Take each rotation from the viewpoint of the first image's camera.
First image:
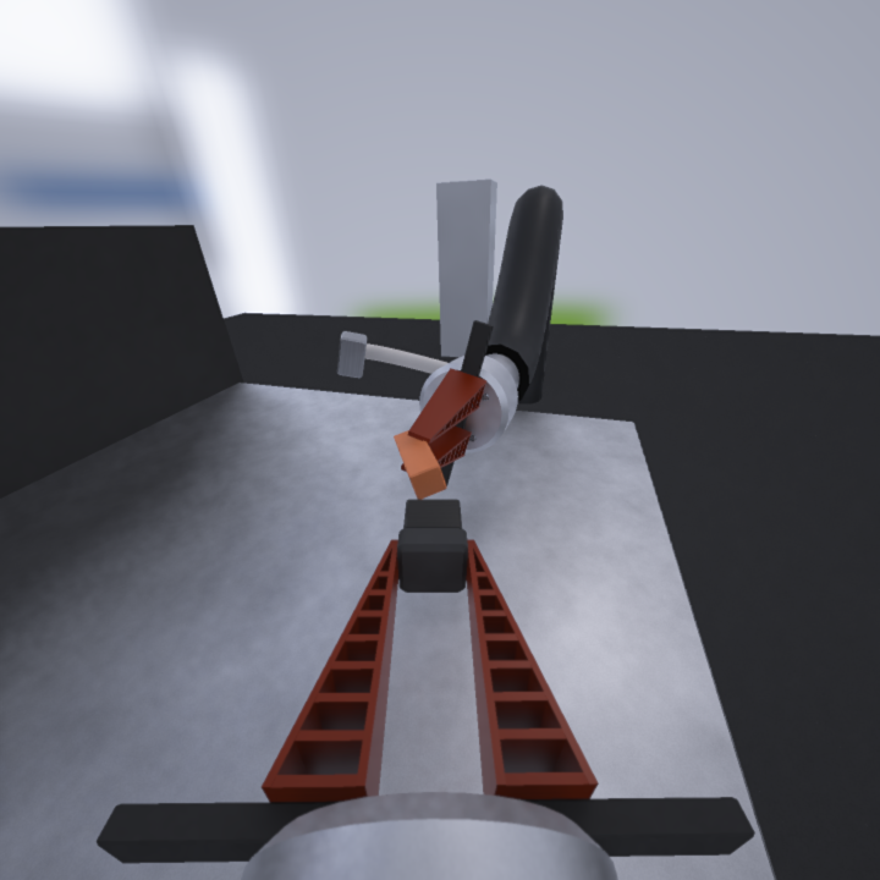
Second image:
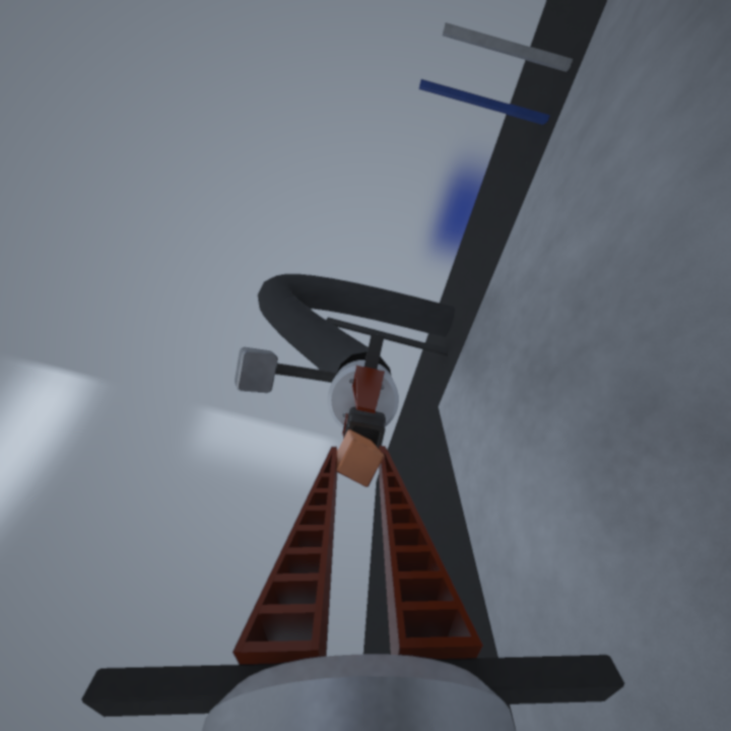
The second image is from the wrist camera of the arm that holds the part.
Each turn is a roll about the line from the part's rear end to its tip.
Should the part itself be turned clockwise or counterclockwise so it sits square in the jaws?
Clockwise
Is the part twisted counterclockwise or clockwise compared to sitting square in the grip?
Counterclockwise
